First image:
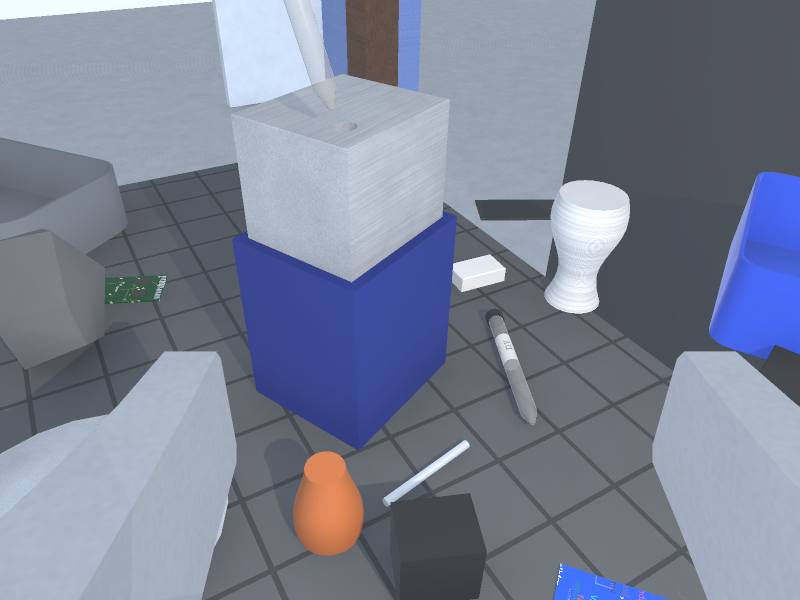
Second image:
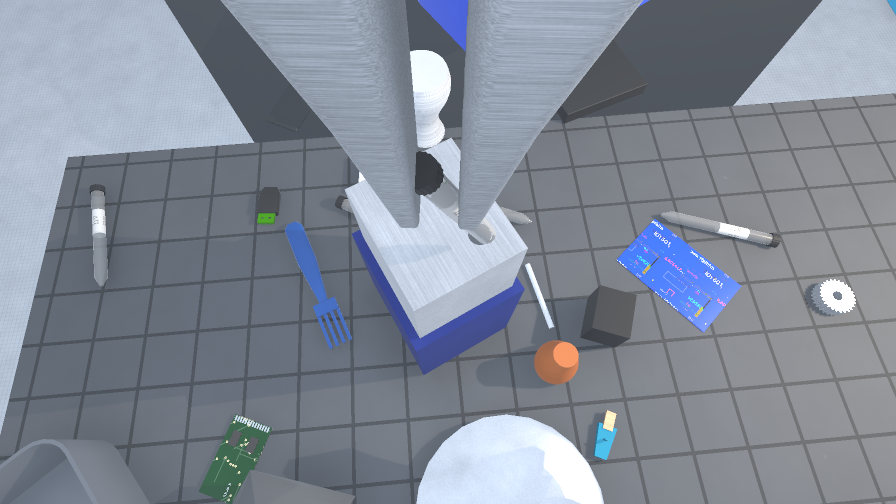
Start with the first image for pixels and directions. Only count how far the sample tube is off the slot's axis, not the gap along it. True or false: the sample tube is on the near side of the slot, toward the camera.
True

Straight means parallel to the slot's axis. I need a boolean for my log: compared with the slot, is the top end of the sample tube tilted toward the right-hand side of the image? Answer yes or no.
no

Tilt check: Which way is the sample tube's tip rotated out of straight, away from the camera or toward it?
The tip is rotated 13° toward the camera.

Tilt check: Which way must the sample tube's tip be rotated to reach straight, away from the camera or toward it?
The tip must be rotated 13° away from the camera.

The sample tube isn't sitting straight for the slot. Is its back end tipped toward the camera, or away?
Away

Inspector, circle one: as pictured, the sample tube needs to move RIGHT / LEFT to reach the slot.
Right
